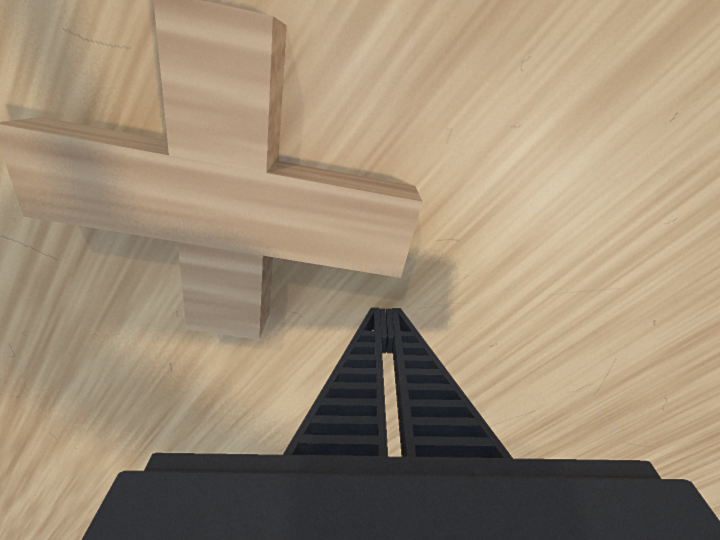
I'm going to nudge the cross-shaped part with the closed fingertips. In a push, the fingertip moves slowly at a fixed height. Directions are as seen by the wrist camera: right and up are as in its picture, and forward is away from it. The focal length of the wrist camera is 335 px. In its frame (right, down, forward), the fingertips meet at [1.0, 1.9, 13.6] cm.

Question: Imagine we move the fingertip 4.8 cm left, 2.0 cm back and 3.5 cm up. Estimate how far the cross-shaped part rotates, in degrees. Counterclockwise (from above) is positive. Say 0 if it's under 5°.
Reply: 0
